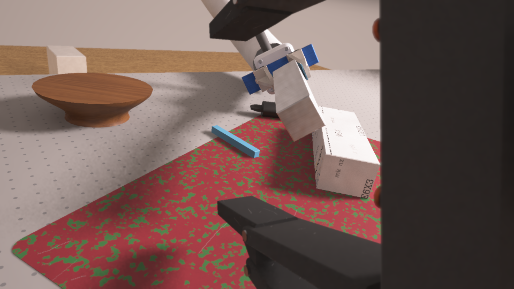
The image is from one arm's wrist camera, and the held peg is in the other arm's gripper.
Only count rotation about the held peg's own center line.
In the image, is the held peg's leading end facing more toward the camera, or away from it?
Toward

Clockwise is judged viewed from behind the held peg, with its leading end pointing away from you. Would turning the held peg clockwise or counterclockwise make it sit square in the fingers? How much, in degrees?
6° counterclockwise
